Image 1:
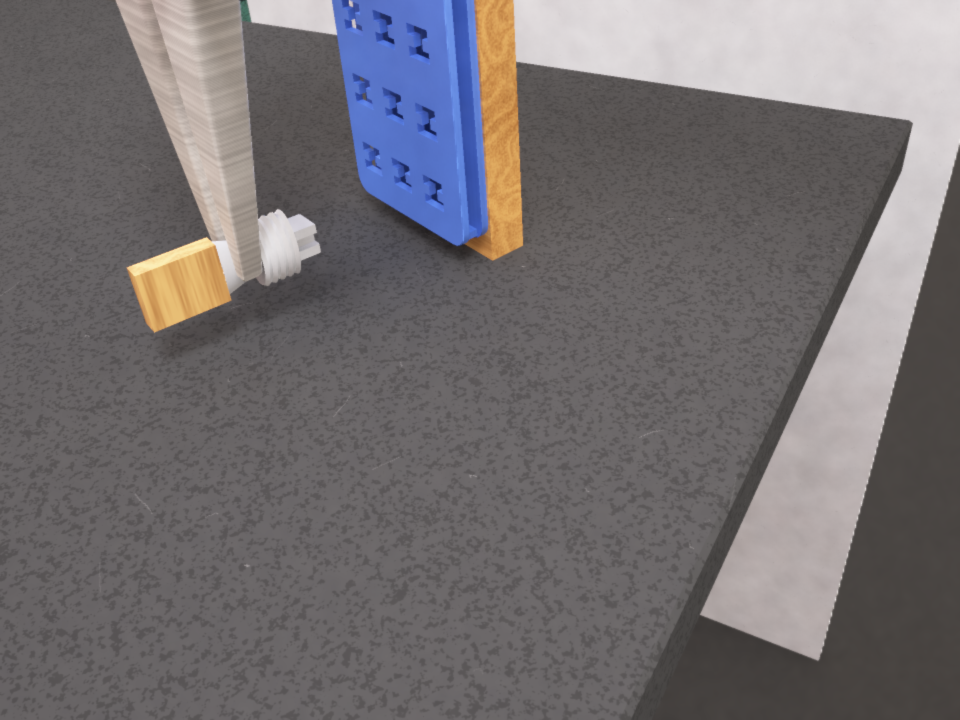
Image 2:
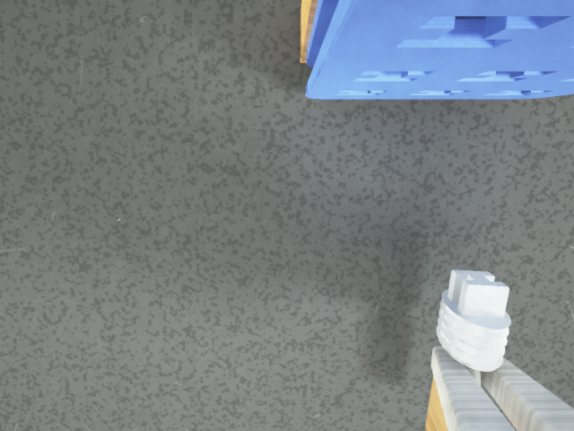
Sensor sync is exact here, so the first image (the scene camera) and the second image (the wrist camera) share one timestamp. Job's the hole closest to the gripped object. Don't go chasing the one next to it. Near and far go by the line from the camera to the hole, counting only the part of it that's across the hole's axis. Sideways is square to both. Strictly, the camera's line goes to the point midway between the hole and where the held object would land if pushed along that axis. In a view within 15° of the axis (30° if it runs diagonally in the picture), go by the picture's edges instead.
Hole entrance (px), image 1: (433, 193)
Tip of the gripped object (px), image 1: (310, 232)
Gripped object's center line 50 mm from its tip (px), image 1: (185, 282)
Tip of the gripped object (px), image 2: (479, 277)
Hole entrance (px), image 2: (516, 93)
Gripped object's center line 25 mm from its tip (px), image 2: (466, 350)
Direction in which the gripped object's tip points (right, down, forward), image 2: [0.04, -0.97, -0.23]
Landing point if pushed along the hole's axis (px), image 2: (504, 92)
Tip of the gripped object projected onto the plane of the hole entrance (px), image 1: (425, 183)

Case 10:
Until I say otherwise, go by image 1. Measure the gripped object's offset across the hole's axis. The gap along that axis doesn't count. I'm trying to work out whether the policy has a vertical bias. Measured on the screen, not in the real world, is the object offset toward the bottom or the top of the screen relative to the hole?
Top

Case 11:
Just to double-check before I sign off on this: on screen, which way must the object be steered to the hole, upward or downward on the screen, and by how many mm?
Downward, 5 mm

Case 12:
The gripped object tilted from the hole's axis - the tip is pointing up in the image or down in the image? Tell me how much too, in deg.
Down, 1 degree

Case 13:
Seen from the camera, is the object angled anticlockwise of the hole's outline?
Yes

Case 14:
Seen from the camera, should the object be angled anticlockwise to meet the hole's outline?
No

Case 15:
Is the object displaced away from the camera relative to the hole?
Yes

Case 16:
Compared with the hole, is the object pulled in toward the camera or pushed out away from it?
Pushed out

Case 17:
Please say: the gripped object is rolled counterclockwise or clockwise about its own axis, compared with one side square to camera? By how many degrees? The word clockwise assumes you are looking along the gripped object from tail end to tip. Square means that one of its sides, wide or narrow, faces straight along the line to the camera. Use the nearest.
Clockwise, 28 degrees

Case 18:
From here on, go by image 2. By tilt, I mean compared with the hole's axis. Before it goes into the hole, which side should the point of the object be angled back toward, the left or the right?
It should be angled back toward the left.

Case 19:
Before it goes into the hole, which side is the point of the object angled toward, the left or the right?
It's angled toward the right.
